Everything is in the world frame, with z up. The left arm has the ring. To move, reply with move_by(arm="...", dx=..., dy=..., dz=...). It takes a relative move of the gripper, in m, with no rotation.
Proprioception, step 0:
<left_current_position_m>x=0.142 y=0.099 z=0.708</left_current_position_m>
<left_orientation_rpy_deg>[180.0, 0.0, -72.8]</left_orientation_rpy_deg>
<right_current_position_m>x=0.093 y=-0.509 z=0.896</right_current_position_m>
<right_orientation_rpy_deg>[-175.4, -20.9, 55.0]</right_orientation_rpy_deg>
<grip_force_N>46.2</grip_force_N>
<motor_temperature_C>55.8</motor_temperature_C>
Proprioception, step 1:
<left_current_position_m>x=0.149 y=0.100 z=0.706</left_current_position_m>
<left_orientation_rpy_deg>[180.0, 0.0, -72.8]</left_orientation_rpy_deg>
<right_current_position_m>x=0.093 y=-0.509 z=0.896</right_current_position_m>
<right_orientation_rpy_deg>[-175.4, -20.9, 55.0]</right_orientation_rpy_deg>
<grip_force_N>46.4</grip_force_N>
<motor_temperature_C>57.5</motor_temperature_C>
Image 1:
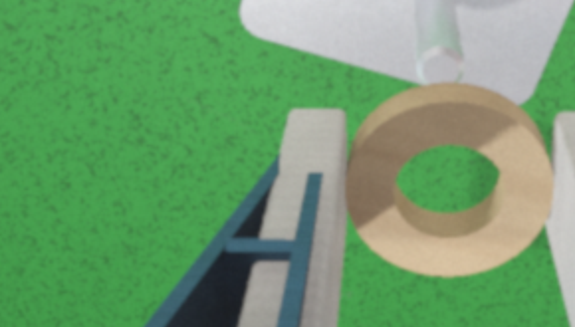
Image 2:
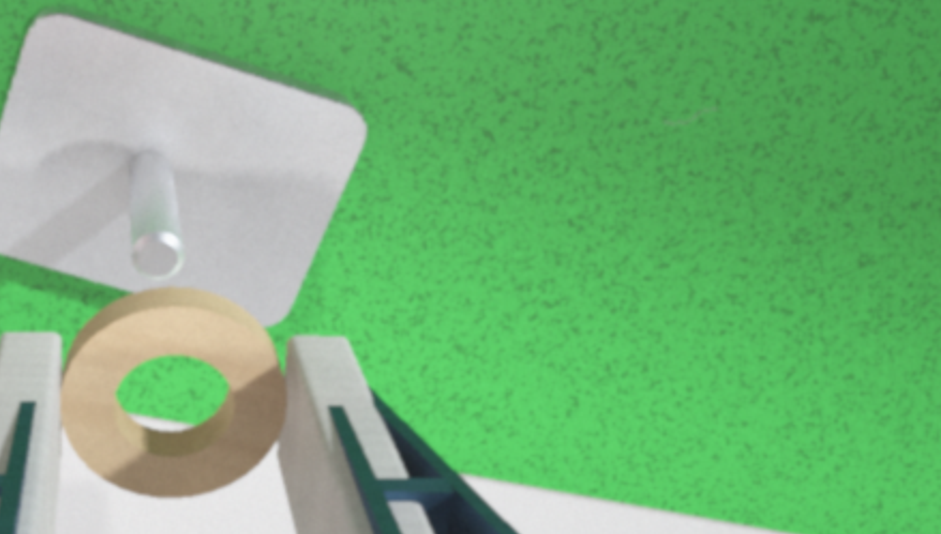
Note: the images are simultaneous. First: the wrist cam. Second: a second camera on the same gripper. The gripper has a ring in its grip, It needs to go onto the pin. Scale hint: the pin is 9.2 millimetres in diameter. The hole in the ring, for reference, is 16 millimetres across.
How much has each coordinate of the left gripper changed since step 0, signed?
x=0.007 y=0.001 z=-0.002
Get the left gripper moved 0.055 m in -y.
move_by(arm="left", dx=0.000, dy=-0.055, dz=0.000)
